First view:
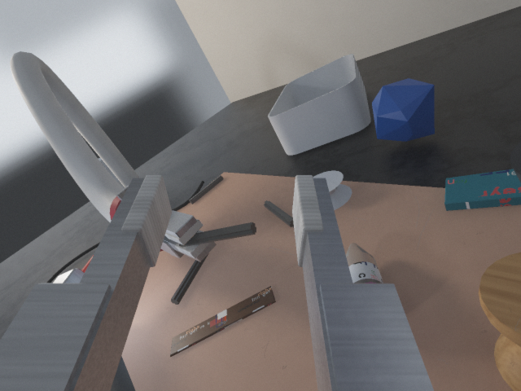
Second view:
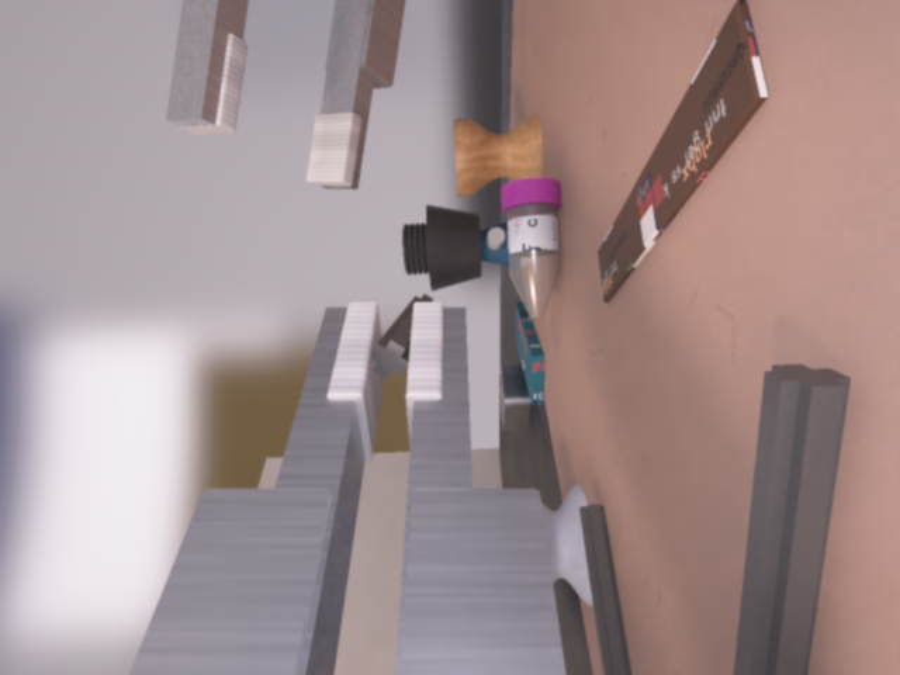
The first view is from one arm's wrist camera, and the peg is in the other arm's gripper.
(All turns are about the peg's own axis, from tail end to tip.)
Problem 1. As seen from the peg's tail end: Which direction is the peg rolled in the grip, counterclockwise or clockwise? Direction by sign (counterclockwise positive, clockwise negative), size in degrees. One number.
-30
